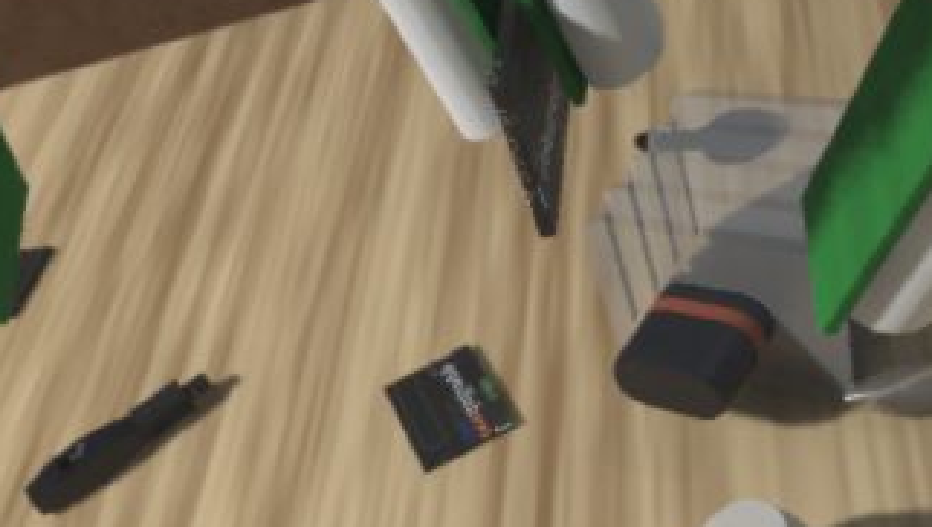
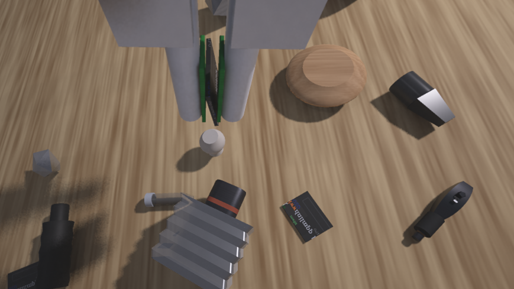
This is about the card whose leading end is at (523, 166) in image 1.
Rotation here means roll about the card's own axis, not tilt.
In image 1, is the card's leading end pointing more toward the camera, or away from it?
toward
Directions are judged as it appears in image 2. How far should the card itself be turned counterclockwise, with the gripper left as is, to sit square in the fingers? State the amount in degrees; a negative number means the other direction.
-10
